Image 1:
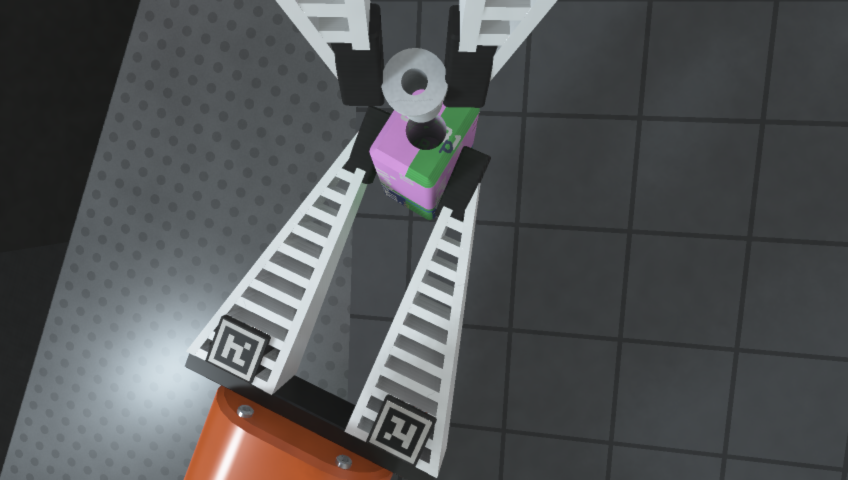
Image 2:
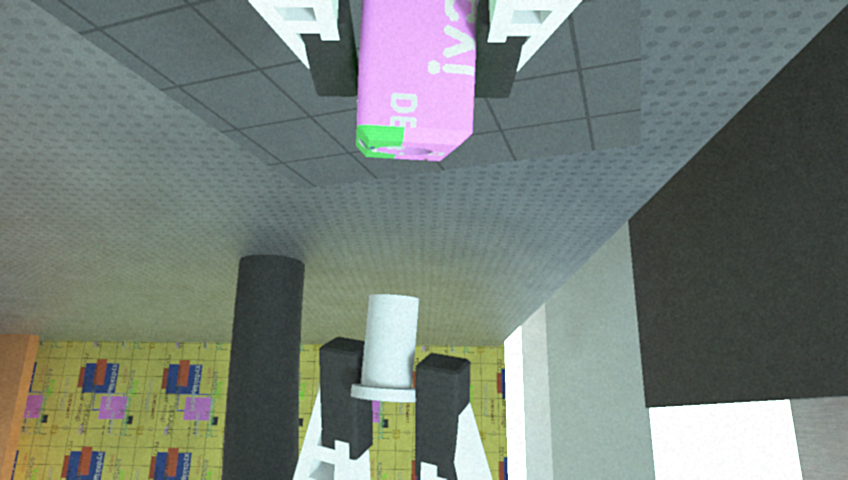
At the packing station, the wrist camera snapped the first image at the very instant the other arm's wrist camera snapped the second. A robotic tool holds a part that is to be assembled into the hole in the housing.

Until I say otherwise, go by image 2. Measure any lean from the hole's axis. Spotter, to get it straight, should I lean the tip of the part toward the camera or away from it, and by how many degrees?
Toward the camera, 11°
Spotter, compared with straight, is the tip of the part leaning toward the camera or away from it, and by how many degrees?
Away from the camera, 11°
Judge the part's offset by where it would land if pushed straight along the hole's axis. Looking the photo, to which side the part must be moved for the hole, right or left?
Right
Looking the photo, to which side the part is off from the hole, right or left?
Left
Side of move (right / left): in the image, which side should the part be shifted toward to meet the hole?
Right
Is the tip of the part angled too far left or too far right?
Too far right
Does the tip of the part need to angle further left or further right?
Further left
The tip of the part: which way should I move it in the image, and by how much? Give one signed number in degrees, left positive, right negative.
2°
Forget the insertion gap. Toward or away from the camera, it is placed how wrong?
Too much toward the camera
